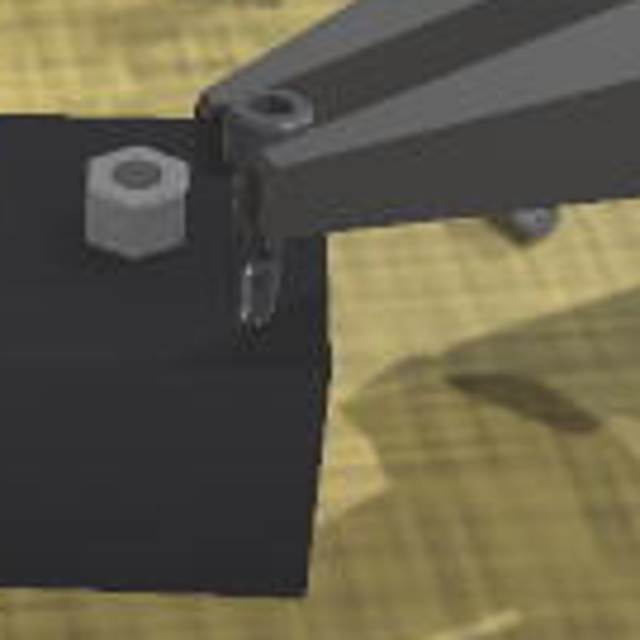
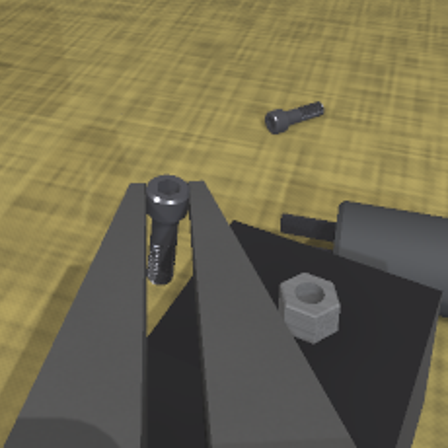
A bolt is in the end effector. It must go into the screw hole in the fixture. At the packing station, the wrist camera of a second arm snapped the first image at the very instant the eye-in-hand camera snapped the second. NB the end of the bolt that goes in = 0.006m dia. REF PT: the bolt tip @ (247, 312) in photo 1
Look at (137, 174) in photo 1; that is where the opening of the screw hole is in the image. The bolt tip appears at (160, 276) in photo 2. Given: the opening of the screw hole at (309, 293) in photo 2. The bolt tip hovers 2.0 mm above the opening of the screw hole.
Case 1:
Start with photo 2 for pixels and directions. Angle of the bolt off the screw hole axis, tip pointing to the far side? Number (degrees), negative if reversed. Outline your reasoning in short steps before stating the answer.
If it were straight, the bolt would be seen about 48° from end-on
It's seen about 44° from end-on
Its back end leans 48 - 44 = 4° to the near side, so its tip points to the far side
Final answer: 4
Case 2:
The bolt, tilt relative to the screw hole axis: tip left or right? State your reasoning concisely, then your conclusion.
Tip at (160, 276)
20 mm back along its center line: (166, 205)
If it were straight, that would be at (160, 200)
The difference has a component of 7.2 px right
At about 4.7 px/mm, that's 7.2 / 4.7 = 1.5 mm
Its back end leans asin(1.5 / 20) = 4° that way, so its tip points left
Final answer: Left
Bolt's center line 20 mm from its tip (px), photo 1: (266, 148)
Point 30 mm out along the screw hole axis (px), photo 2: (320, 177)
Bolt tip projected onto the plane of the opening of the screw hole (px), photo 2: (160, 283)
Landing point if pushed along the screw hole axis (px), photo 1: (246, 326)
